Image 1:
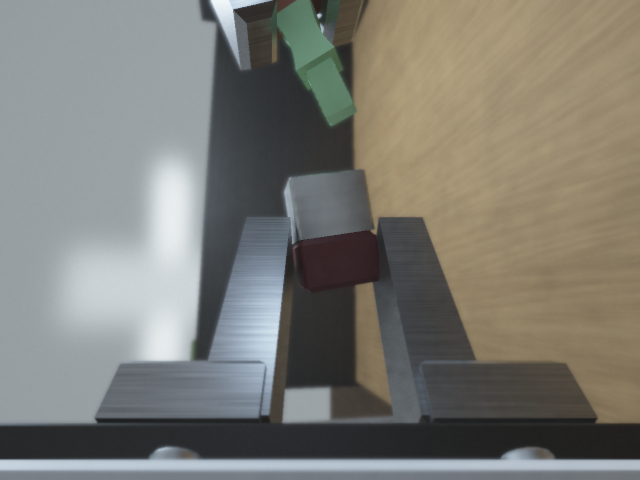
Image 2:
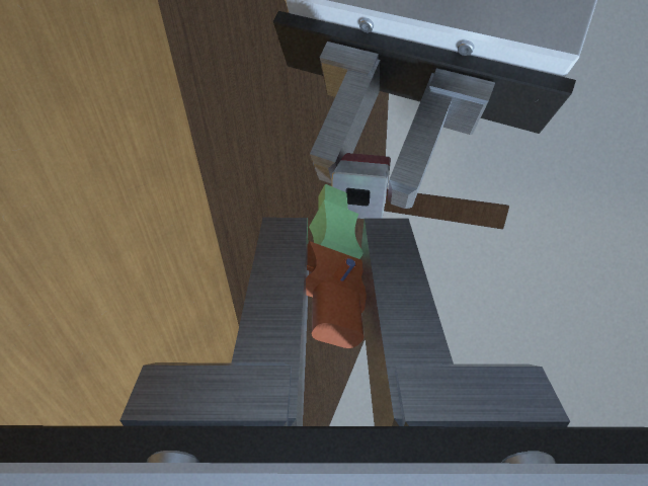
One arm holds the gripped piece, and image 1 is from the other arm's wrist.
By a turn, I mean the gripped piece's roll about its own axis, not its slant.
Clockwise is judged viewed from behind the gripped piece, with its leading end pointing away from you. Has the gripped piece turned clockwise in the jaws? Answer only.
yes

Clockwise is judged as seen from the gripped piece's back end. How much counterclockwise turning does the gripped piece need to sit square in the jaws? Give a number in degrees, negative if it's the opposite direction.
25
